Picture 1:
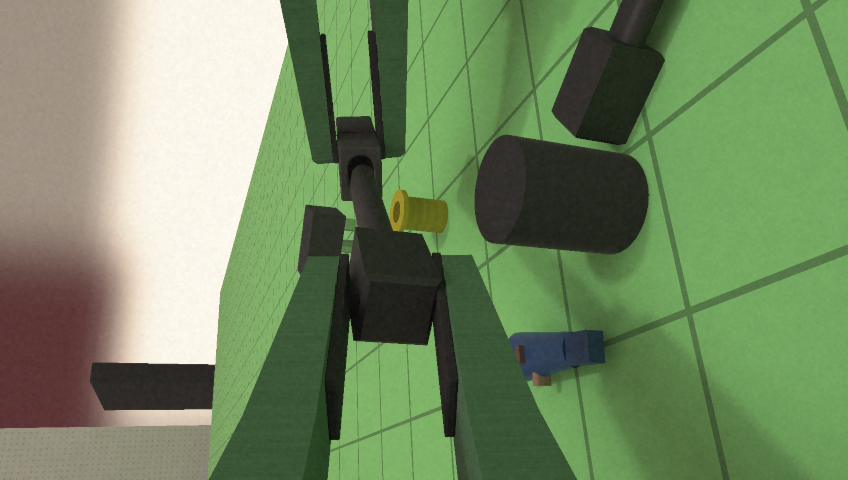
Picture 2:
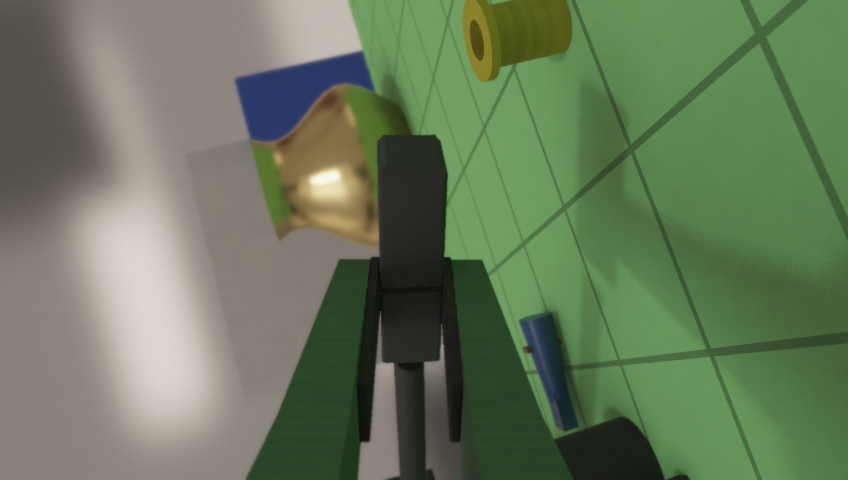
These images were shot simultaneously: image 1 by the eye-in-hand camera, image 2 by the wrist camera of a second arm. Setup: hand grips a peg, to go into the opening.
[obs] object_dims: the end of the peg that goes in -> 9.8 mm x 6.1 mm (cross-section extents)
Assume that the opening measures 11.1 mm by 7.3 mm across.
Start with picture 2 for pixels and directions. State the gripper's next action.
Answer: Turn the peg 10° anticlockwise, as seen from its back end. Then guide it straight in.
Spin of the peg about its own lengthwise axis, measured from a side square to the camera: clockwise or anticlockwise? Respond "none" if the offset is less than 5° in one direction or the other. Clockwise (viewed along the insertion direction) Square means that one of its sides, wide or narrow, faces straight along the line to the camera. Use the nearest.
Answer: clockwise
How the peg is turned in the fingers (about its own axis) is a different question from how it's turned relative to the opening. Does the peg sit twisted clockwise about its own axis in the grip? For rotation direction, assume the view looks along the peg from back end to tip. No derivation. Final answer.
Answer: yes
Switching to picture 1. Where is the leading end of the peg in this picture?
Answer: [361, 181]
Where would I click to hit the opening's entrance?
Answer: [361, 174]
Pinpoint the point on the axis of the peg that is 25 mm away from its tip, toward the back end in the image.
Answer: [370, 214]
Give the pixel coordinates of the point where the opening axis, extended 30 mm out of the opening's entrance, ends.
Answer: [368, 210]
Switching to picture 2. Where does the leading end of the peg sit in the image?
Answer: [408, 354]
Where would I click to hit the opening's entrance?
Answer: [409, 338]
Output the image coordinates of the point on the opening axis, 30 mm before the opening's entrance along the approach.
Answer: [408, 434]
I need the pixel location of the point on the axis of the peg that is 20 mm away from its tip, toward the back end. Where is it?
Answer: [410, 417]
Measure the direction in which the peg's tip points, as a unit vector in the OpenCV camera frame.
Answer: [-0.01, -0.83, -0.55]
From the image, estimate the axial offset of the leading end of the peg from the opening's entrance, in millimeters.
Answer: 5.0
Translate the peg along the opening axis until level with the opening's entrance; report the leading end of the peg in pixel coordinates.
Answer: [408, 337]
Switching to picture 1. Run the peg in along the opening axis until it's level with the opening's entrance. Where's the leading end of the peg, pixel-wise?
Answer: [360, 175]
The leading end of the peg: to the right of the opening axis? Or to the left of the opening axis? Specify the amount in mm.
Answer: 0.2 mm left
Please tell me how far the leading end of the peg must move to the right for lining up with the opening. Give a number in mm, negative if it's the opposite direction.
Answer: 0.2
